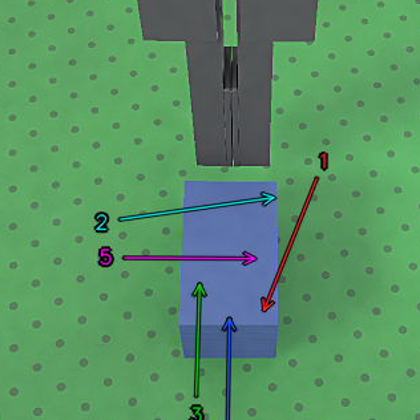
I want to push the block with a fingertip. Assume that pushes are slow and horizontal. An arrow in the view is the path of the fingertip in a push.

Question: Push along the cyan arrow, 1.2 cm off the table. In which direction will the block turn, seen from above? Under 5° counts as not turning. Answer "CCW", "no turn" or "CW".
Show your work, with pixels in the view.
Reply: The push goes from (119, 219) to (273, 197).
In the view, it goes mostly right.
The center of mass is at (230, 270).
The push's line passes above the center of mass.
Pushing right, above the center of mass, turns it clockwise.
Answer: CW
